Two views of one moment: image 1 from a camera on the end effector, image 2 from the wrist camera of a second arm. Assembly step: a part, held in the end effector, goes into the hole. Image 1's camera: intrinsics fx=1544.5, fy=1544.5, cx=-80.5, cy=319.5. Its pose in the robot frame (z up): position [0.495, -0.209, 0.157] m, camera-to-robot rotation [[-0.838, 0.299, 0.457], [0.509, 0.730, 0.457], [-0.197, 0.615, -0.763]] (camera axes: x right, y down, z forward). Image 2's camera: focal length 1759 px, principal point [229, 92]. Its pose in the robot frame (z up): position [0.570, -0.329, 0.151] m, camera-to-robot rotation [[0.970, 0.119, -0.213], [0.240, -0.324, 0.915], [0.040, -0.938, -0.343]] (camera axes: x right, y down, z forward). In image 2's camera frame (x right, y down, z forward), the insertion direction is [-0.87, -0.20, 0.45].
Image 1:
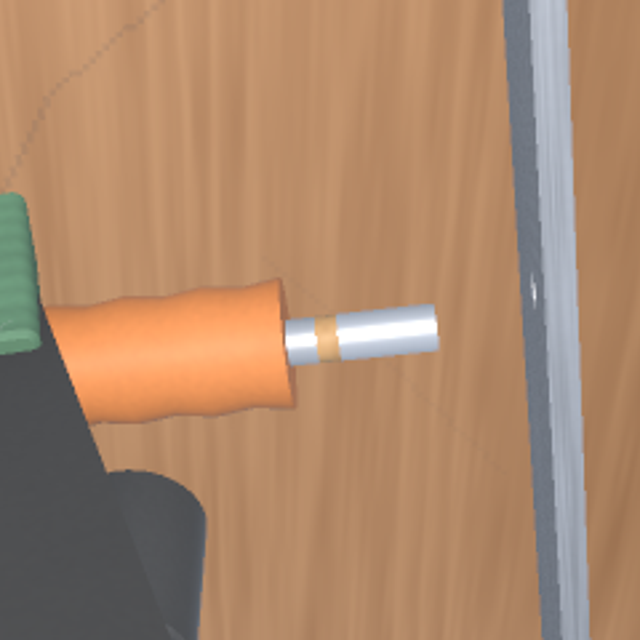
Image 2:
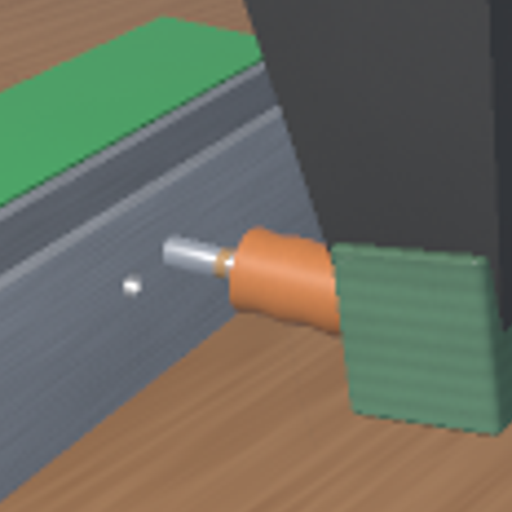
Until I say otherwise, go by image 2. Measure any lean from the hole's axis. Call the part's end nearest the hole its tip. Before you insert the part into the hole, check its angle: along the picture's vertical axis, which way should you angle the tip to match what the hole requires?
Up
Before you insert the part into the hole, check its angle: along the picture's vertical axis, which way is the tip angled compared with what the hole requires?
Down
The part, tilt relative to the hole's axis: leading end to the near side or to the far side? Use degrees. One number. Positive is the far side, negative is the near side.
+1
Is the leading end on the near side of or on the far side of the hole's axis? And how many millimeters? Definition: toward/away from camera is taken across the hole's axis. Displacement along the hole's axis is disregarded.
near side, 7.7 mm
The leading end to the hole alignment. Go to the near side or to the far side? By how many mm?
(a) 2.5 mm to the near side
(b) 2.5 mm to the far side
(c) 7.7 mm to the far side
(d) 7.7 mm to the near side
c
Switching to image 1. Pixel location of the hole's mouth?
[533, 291]
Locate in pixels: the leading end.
[436, 326]
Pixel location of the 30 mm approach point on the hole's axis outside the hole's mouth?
[179, 324]
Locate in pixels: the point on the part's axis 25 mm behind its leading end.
[129, 360]
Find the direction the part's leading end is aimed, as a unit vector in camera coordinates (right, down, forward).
[0.95, -0.12, -0.30]
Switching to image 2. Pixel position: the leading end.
[170, 250]
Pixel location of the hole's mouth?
[132, 283]
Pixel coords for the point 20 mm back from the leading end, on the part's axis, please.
[308, 284]
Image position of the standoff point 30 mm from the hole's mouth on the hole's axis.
[332, 342]
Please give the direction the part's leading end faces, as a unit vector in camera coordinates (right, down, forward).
[-0.87, -0.17, 0.46]
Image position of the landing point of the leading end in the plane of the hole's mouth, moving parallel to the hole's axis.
[117, 235]
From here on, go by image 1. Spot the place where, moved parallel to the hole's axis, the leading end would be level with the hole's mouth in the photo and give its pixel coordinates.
[542, 317]
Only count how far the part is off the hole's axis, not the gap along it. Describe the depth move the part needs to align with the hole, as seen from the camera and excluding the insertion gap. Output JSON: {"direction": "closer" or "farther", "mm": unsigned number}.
{"direction": "farther", "mm": 9.2}
